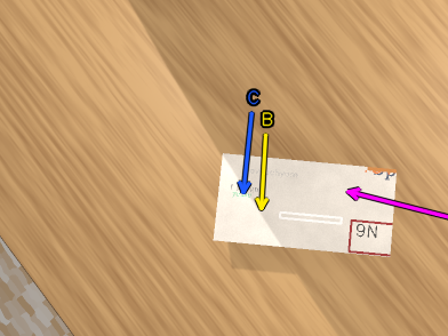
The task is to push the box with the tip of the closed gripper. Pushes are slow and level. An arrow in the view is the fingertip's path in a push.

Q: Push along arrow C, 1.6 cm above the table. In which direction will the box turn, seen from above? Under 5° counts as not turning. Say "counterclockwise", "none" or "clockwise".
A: counterclockwise
